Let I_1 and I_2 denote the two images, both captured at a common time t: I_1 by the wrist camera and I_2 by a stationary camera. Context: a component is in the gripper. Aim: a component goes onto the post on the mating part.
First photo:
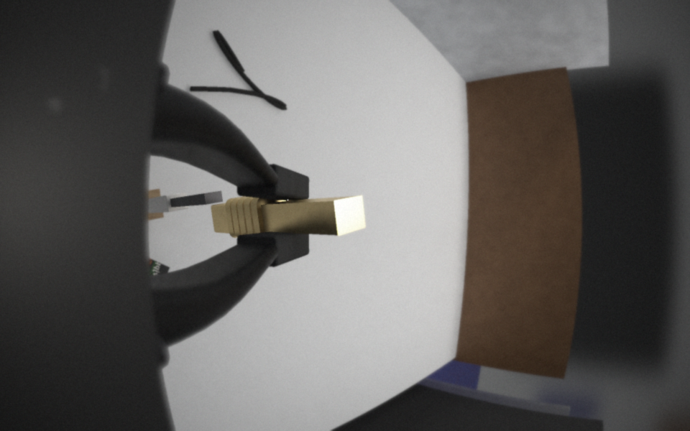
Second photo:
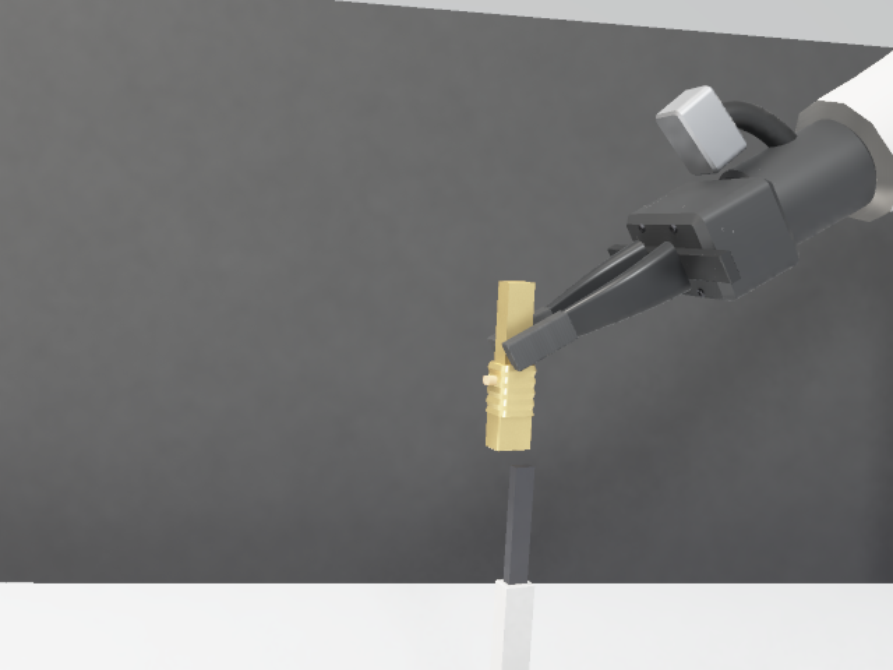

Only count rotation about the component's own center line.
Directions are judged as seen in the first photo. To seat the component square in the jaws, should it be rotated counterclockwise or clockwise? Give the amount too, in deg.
clockwise, 9 deg
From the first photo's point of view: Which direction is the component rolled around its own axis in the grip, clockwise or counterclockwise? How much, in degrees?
counterclockwise, 9 deg
